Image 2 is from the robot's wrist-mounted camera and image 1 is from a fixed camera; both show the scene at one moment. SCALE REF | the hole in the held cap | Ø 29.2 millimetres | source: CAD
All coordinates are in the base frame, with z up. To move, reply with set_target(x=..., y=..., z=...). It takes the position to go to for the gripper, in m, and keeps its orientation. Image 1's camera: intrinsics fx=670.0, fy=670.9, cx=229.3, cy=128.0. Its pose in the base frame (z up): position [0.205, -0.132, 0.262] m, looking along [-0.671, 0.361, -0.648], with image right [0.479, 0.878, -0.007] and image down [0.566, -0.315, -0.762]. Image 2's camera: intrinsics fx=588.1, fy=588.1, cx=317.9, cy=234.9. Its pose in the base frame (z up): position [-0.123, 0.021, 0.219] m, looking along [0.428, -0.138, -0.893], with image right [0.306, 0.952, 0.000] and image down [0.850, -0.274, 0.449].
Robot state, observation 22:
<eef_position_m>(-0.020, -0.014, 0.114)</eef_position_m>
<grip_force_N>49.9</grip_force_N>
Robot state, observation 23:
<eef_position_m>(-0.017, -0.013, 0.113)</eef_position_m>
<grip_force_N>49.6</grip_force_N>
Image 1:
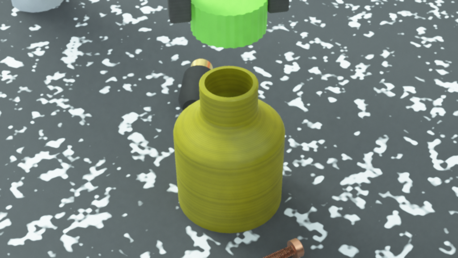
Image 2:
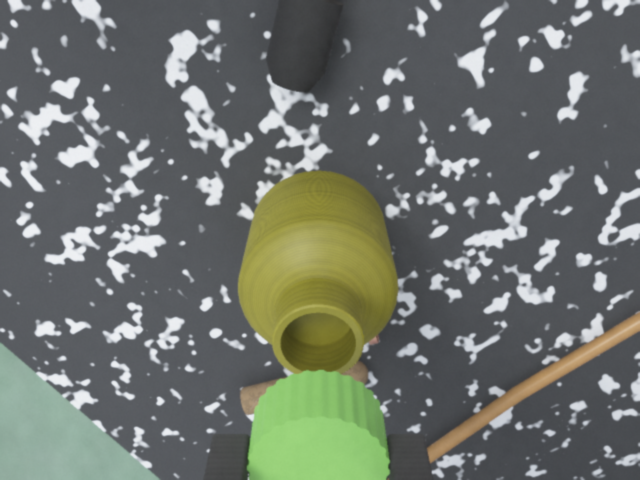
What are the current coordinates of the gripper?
(-0.017, -0.013, 0.113)
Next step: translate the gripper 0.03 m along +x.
set_target(x=0.013, y=-0.013, z=0.113)
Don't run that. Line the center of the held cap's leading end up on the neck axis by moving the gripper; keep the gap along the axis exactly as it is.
set_target(x=-0.018, y=-0.013, z=0.113)
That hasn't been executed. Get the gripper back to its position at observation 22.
set_target(x=-0.020, y=-0.014, z=0.114)
